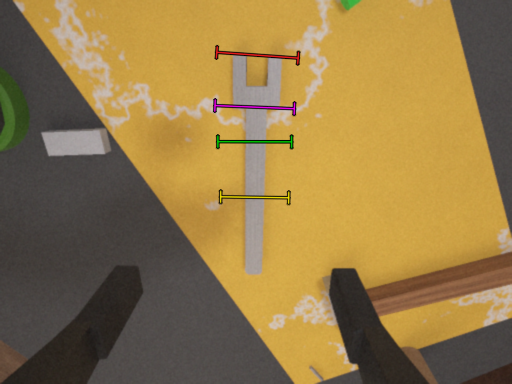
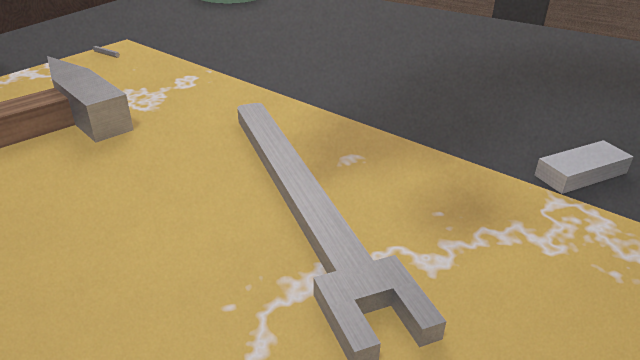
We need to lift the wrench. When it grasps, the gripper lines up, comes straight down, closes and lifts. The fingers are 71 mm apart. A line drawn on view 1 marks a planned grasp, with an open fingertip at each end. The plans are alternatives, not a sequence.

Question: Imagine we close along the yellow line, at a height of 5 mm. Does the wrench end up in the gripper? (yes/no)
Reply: yes

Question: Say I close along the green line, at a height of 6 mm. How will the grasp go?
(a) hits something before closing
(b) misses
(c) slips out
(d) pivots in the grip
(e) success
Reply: e

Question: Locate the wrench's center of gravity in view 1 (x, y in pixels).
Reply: (255, 169)
